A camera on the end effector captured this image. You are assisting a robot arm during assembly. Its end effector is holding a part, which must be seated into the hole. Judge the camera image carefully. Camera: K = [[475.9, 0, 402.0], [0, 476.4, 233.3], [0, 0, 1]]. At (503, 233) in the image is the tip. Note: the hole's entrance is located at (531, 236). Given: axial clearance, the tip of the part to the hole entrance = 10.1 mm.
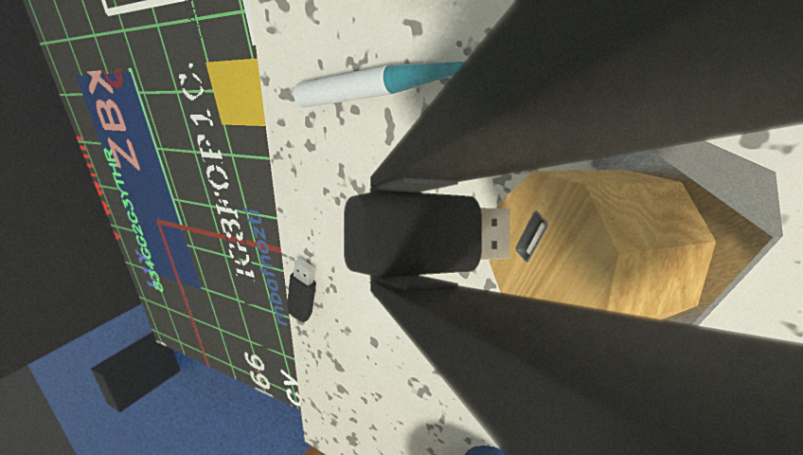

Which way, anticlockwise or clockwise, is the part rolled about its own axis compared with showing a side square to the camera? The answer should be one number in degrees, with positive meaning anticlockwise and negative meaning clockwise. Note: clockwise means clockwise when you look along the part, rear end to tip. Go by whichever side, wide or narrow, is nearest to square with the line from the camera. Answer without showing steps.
0
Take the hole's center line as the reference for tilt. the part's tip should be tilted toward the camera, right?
yes
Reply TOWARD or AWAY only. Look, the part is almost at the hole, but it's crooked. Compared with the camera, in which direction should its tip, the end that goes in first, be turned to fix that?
TOWARD
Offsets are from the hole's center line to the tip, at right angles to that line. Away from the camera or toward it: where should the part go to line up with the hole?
Away from it
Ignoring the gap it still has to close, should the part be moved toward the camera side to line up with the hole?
No
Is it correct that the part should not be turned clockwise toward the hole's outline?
No
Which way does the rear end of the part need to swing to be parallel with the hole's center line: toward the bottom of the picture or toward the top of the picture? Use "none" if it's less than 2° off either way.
down
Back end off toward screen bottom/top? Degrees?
Toward screen top, 3°
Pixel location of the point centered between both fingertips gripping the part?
(392, 233)
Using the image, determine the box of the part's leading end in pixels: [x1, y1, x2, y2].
[496, 208, 510, 258]
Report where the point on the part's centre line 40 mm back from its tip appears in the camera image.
(365, 233)
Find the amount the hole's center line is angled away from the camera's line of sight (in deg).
48°
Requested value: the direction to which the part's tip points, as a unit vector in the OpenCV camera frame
[0.80, 0.00, 0.60]
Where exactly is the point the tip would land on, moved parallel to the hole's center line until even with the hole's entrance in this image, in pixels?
(534, 231)
